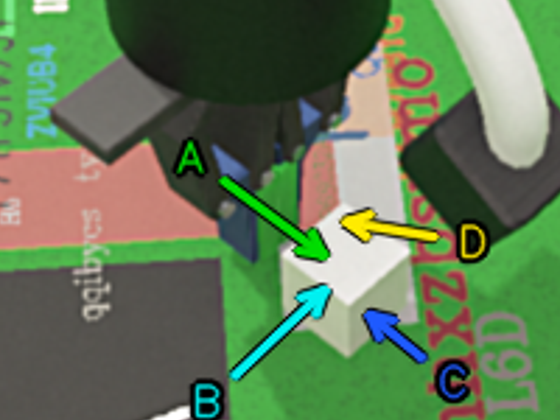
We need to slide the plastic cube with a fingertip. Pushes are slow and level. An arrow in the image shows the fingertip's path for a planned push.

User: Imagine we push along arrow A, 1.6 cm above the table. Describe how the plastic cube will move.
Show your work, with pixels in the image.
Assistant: The push goes from (224, 181) to (323, 255).
In the image, it goes mostly right.
The center of mass is at (345, 280). Projected to the push's height, it's at (345, 272).
The push's line passes through the center of mass.
Pushing right, through the center of mass, slides it with almost no turn.
Answer: It slides along with almost no turn.
